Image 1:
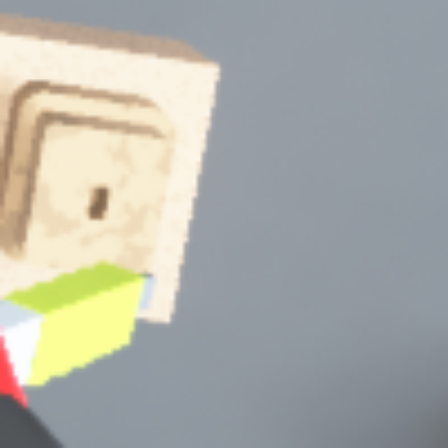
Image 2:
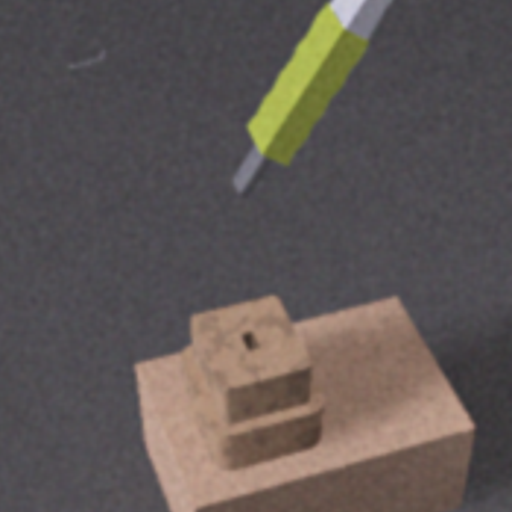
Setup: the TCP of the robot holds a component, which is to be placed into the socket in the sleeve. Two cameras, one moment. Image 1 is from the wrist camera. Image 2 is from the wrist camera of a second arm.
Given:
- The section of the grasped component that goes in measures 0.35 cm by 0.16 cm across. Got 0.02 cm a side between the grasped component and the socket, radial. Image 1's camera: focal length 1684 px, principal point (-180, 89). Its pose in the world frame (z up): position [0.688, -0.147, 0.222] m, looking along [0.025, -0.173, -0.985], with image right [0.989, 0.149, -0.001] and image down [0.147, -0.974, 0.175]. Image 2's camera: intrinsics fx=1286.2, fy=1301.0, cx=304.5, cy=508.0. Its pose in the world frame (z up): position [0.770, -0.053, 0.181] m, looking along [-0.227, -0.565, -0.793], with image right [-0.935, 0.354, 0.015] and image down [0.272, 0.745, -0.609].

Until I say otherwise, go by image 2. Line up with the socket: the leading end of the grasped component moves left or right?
Right
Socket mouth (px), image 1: (98, 202)
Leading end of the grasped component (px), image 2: (240, 188)
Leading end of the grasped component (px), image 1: (146, 290)
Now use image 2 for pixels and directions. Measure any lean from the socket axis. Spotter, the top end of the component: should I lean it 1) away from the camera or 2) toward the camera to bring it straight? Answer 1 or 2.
2
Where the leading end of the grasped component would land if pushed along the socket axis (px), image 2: (244, 334)
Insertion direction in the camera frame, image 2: [-0.02, 0.61, 0.79]
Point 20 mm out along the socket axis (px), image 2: (247, 240)
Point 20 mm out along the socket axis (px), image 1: (130, 250)
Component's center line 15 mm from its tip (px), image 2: (299, 98)
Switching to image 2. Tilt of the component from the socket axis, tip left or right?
Left
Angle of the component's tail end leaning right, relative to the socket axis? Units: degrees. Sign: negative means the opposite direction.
33
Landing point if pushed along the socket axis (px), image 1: (99, 217)
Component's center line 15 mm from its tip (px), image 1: (77, 317)
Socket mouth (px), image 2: (250, 341)
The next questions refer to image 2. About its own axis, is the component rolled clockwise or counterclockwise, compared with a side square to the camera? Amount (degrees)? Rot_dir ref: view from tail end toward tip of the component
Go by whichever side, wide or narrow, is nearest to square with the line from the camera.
Hard to tell from this view: probably between 4° clockwise and 38° counterclockwise. I'd look again from closer, or from another side.
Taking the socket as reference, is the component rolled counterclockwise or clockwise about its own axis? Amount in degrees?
Hard to tell from this view: somewhere between 30° clockwise and 4° counterclockwise. I'd look again from closer, or from another side.
